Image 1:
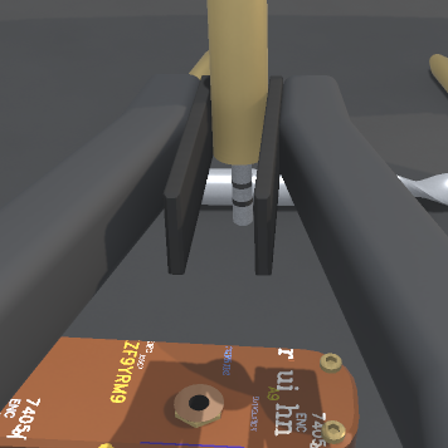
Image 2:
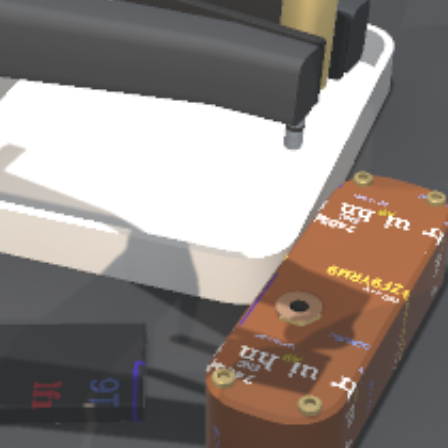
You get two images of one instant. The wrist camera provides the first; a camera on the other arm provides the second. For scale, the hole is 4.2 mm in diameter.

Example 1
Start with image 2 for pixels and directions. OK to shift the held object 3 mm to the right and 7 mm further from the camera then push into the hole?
No. Swing the held object's rear end 4° to the left and 2° nearer to the camera, pivoting on its tip. Then make that move, and push it straight in.
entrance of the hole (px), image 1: (199, 402)
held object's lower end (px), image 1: (243, 222)
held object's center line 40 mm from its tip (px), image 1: (237, 7)
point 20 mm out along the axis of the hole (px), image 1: (200, 323)
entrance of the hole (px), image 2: (299, 306)
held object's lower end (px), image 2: (292, 147)
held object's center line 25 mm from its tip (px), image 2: (307, 24)
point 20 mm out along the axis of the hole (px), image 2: (303, 229)
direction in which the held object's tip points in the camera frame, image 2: [-0.12, 0.79, 0.59]
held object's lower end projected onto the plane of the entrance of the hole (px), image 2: (284, 325)
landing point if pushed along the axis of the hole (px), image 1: (235, 406)

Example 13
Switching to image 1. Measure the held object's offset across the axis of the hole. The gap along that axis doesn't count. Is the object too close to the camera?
Yes.

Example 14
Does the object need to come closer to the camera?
No.
